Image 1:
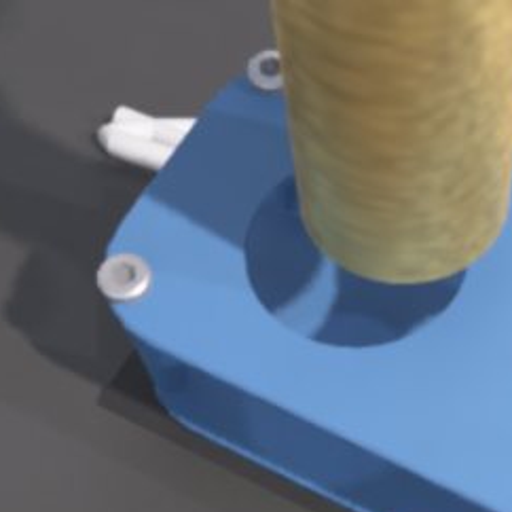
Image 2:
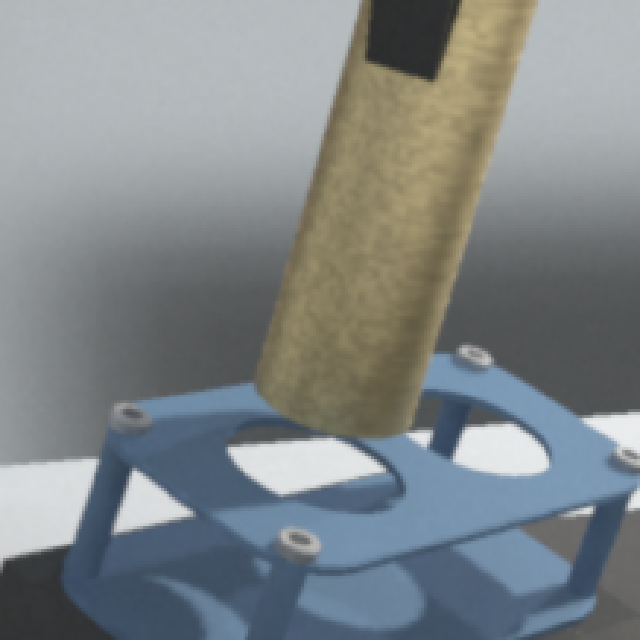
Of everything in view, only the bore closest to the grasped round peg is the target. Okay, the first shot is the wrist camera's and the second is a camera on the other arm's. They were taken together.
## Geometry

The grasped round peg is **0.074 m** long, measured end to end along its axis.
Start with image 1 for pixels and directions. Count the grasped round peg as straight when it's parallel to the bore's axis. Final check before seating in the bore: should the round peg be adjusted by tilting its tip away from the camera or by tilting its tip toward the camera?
It should be adjusted by tilting its tip 3° away from the camera.

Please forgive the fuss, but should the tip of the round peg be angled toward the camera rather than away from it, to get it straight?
No

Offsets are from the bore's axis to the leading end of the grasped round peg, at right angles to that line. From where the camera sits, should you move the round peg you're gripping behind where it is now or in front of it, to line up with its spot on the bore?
In front

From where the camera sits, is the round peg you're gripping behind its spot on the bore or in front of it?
Behind

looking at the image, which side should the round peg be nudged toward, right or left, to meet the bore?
left

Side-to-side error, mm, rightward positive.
5.7 mm
